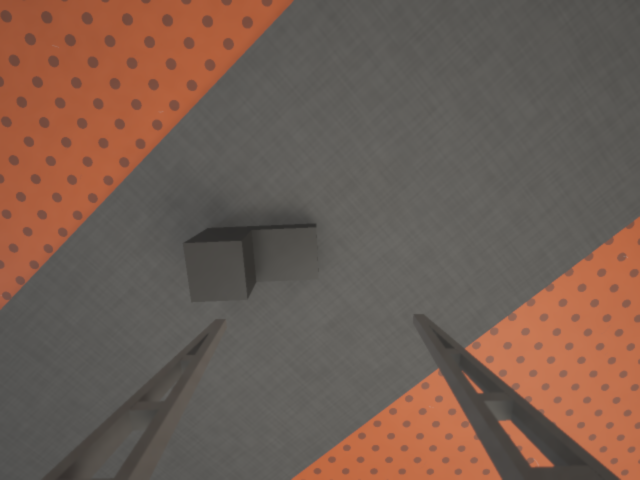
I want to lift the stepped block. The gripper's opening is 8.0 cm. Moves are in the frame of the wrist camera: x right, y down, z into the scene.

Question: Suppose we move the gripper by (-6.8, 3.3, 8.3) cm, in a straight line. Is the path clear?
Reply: Yes.

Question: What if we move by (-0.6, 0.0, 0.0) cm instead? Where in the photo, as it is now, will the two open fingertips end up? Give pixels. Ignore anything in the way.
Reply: (212, 323) and (399, 318)

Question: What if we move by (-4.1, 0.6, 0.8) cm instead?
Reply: (140, 331) and (316, 327)

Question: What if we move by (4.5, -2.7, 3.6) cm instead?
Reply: (329, 255) and (477, 252)

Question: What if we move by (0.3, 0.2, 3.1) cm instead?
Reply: (248, 311) and (401, 307)

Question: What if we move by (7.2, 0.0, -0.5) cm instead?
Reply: (396, 326) and (589, 321)

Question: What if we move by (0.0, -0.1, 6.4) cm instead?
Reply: (255, 295) and (383, 292)

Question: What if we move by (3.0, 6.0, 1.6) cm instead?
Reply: (298, 441) and (466, 436)

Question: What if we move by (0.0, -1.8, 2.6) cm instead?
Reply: (241, 275) and (398, 271)
